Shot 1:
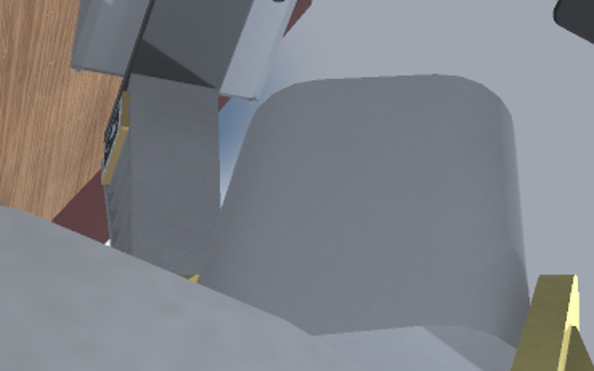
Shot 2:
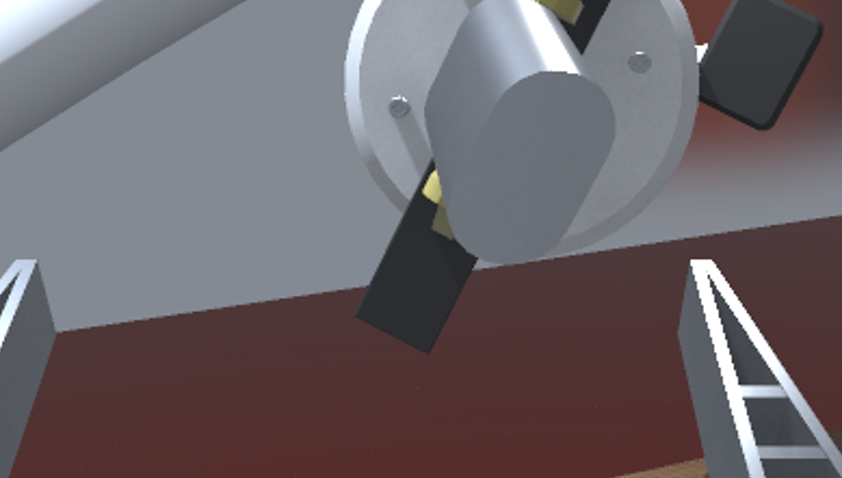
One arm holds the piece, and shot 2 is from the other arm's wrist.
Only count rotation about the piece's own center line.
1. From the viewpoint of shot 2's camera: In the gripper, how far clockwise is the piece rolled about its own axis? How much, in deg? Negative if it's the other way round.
-3

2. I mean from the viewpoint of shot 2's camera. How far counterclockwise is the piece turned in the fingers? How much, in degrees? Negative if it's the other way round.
3

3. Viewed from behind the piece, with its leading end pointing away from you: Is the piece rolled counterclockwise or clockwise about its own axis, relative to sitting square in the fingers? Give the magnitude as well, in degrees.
clockwise, 3°
